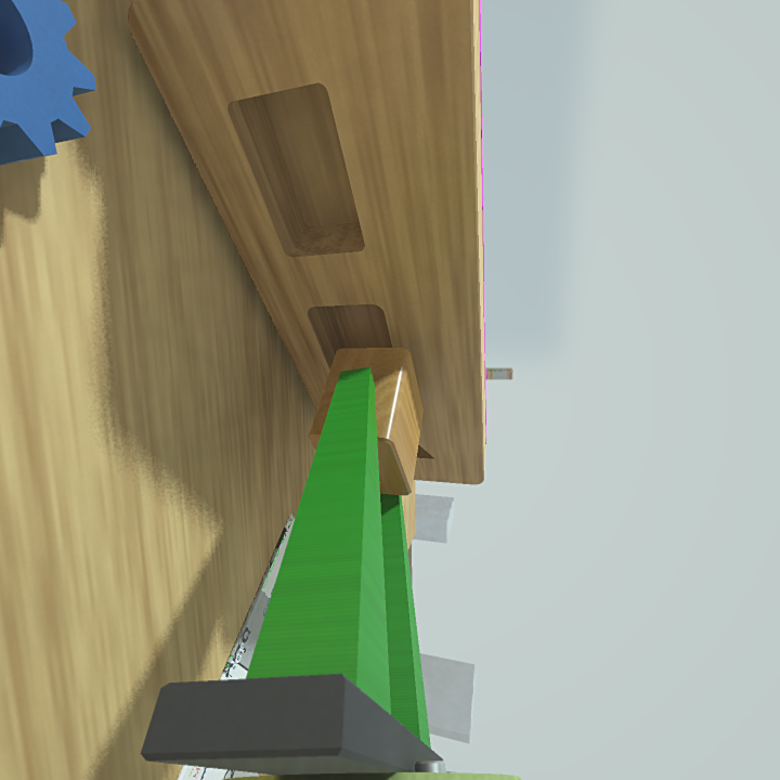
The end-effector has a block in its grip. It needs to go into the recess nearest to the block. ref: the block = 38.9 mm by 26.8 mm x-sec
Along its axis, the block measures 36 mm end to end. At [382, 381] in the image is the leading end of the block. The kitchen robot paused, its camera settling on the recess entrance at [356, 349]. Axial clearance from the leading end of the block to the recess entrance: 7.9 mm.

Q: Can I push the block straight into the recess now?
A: No. Swing the block's rear end 3.9 deg to the near side, pivoting on its leading end. Shift the block 13.2 mm left and 4.3 mm to the near side. Then push it straight in.
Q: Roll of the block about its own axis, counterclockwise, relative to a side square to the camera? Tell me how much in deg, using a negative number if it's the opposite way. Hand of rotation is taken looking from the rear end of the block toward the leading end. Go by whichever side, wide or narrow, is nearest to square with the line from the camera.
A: 20.0
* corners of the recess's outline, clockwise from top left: [304, 307], [382, 303], [401, 386], [336, 385]
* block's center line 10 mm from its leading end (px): [378, 403]
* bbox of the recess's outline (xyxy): [304, 303, 401, 386]
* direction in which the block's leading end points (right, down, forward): [0.18, -0.79, 0.58]
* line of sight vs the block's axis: 53.1 deg
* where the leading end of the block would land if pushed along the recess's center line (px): [386, 367]
